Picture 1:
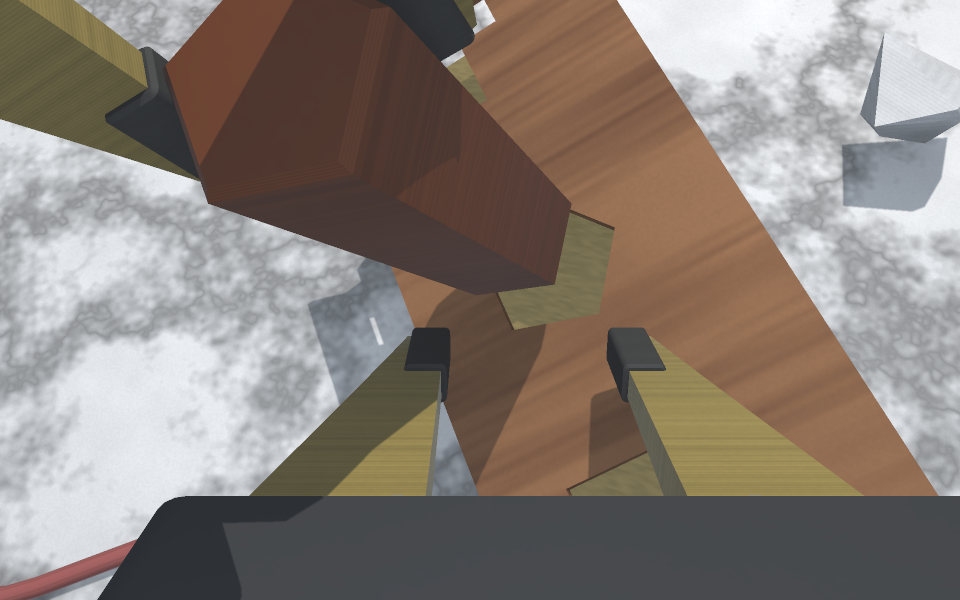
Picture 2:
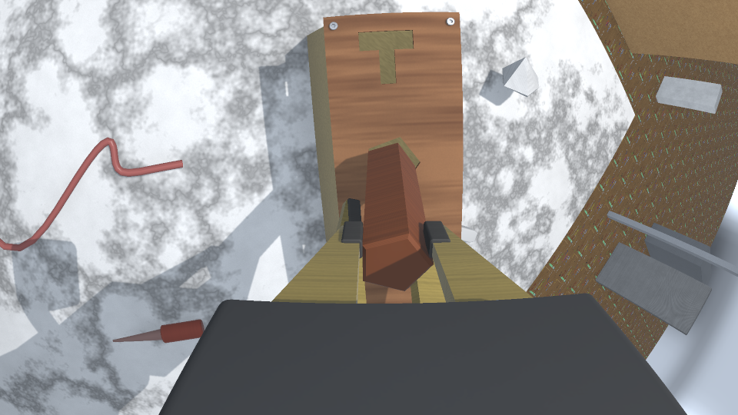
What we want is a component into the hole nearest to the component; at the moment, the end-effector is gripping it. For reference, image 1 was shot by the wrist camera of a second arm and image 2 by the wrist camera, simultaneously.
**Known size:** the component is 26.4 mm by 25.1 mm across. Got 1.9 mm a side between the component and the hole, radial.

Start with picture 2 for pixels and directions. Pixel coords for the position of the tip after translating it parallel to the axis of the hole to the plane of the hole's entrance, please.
x=387, y=158
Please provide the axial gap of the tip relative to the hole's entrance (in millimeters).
13.8
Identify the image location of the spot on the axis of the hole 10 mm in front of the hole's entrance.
x=393, y=168
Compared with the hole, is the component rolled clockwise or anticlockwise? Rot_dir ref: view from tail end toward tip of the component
clockwise
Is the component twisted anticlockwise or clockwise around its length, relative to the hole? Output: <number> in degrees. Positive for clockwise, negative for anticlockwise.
3
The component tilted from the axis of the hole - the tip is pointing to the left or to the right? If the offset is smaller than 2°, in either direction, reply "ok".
ok
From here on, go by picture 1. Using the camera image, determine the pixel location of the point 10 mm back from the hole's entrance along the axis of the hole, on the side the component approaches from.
x=533, y=248
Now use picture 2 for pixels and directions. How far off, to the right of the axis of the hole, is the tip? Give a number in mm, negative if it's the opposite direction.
-2.7
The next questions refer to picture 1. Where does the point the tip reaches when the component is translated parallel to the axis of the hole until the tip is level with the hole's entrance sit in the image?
x=532, y=258
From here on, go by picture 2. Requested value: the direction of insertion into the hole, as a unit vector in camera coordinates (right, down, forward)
[0.00, -0.35, 0.94]
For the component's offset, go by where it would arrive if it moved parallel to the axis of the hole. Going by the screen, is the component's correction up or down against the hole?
The correction is down on the screen.
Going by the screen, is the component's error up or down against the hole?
The error is up on the screen.
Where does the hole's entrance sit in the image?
x=392, y=163
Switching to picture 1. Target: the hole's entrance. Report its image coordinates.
x=547, y=264
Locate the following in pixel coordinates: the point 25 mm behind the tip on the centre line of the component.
x=470, y=209
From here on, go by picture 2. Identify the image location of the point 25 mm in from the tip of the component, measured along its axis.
x=390, y=186
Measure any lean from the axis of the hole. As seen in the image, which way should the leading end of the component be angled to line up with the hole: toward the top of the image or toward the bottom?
bottom
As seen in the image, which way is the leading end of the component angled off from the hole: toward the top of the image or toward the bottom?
top
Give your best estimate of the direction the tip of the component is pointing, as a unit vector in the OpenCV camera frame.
[0.02, -0.51, 0.86]
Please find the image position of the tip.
x=389, y=164
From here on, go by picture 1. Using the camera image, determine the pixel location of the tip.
x=511, y=236
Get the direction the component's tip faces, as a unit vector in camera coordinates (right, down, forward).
[0.32, 0.11, 0.94]
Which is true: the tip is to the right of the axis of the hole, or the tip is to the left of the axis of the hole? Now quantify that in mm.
3.5 mm left
